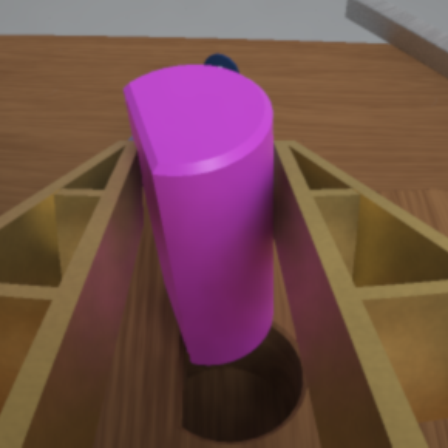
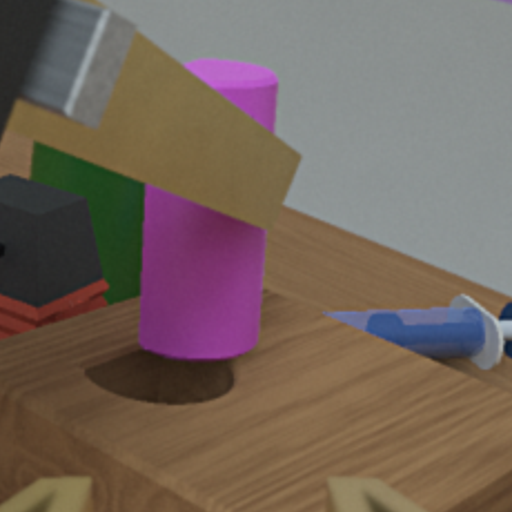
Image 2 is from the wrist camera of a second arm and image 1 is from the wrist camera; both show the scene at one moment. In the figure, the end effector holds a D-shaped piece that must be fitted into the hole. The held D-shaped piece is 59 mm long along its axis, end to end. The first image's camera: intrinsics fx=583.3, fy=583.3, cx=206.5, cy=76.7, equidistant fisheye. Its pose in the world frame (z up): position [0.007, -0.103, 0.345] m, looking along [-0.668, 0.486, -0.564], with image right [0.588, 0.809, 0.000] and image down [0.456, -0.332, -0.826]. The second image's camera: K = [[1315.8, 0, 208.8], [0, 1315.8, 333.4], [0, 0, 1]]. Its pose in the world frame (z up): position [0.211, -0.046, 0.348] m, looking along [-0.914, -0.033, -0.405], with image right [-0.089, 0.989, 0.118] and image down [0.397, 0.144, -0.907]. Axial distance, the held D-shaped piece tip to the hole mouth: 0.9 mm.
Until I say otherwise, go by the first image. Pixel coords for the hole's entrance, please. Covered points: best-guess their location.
[229, 373]
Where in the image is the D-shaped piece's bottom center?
[211, 314]
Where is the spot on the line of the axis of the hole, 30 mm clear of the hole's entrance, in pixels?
[234, 297]
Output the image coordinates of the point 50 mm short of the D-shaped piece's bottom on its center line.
[189, 151]
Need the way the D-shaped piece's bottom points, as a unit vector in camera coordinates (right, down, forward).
[0.08, 0.83, 0.56]
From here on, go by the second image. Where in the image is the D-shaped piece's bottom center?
[194, 339]
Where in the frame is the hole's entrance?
[159, 367]
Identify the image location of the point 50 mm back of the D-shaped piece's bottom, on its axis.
[208, 112]
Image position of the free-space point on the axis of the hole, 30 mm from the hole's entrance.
[175, 232]
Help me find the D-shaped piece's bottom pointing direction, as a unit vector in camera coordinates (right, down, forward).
[-0.06, 0.93, 0.36]
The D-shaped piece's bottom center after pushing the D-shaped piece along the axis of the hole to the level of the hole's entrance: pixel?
[193, 343]
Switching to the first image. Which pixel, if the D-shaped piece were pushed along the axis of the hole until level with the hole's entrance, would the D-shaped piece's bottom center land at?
[211, 316]
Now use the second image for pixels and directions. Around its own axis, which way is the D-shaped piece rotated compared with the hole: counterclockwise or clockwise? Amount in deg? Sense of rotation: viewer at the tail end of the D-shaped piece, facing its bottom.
Counterclockwise, 17.3°
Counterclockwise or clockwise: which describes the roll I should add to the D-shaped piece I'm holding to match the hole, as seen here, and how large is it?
Clockwise, 17.3°.
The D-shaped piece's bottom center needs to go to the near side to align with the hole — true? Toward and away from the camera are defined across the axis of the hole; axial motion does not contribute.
Yes
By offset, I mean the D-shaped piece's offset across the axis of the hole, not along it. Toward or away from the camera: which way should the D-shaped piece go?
Toward the camera
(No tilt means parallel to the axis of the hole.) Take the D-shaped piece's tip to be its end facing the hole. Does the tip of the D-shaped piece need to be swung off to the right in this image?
No.
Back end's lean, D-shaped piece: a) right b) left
b
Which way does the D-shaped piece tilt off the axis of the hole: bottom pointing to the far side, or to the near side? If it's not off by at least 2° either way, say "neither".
Near side
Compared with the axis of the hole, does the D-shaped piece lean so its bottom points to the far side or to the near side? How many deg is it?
Near side, 3.1°
